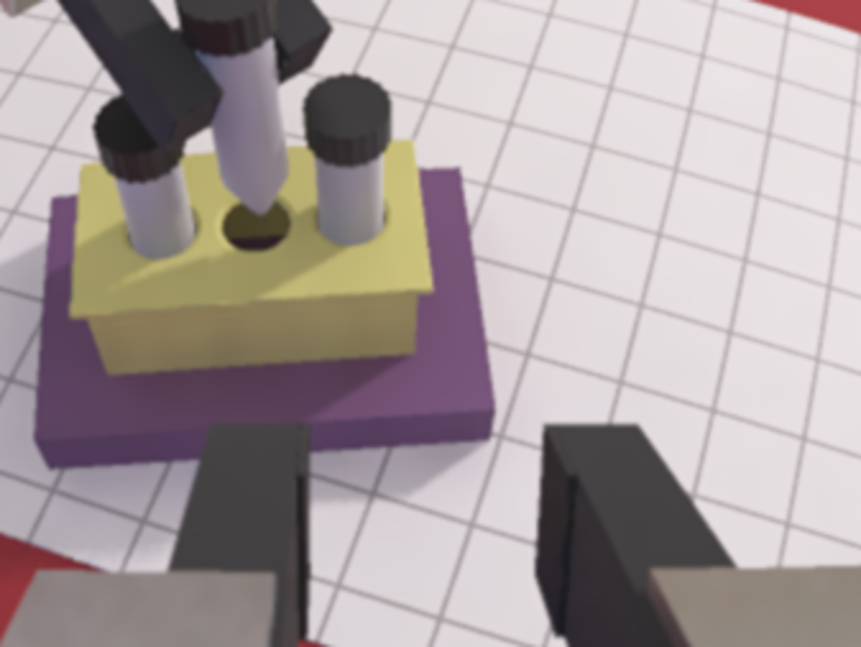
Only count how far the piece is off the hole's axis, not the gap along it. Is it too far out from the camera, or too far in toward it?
Too far in toward the camera, 4 mm.
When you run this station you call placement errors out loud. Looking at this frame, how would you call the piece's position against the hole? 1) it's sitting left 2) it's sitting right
2
